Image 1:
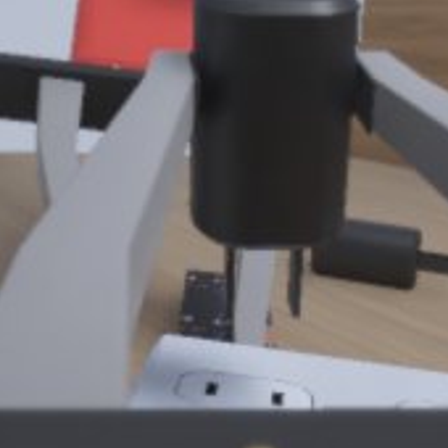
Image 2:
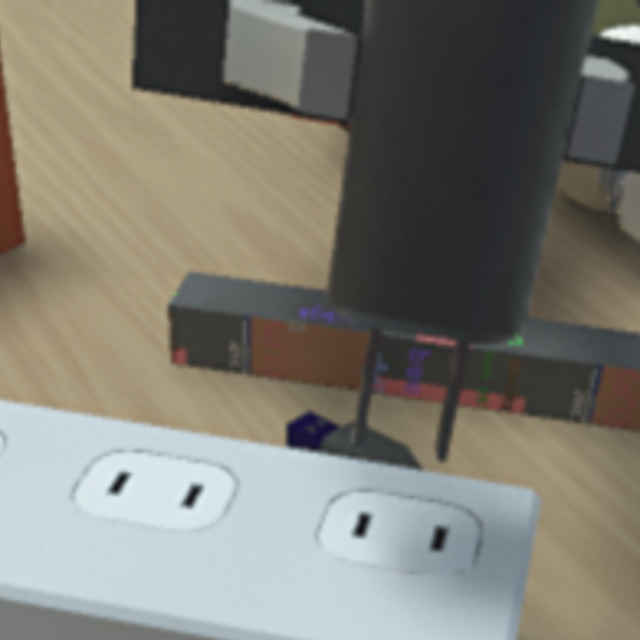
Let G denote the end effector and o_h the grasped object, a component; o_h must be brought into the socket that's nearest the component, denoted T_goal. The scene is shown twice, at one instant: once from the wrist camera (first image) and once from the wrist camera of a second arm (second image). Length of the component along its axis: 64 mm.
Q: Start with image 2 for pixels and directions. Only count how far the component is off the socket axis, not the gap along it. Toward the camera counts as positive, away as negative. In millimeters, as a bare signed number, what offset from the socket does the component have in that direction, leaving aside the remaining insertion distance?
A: 2.0

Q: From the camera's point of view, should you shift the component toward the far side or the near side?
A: The far side

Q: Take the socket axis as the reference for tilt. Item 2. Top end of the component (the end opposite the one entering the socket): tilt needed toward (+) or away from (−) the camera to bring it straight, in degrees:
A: 15.4°

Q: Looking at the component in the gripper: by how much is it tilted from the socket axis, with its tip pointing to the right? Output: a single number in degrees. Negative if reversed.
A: -4.0

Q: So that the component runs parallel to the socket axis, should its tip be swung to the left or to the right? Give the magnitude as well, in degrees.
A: 4.0 degrees right

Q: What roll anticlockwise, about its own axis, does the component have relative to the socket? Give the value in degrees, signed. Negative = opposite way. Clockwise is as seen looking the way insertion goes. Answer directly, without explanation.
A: +10.7

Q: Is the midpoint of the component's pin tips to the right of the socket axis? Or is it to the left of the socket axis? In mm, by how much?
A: 1.7 mm left

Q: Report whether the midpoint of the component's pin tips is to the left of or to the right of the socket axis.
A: Left
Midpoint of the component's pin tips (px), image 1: (260,309)
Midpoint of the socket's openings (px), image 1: (244,393)
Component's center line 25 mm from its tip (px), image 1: (265,191)
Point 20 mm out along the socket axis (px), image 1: (254,291)
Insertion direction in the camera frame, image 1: [-0.09, 1.00, 0.04]
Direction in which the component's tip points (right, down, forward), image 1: [0.00, 0.95, 0.30]
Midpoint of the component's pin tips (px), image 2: (398,450)
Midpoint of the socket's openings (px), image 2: (400,531)
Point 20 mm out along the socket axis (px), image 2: (413,420)
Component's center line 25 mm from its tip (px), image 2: (430,274)
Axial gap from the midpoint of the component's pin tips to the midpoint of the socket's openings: 16.0 mm
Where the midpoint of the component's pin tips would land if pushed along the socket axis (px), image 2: (389,538)
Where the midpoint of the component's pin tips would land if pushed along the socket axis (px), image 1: (252,390)

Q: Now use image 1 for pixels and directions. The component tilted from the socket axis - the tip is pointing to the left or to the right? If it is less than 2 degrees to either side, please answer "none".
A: Right

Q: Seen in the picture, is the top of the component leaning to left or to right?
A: left
